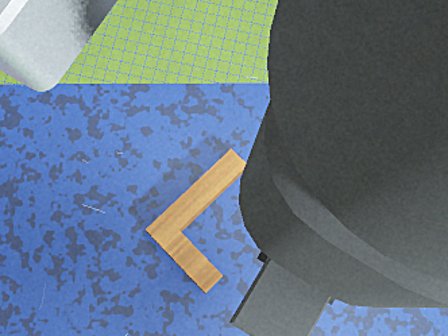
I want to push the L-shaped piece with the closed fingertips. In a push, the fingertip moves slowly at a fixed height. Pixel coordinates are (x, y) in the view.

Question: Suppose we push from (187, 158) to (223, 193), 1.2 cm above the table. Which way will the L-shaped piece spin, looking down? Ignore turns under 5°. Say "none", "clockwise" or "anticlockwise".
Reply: clockwise
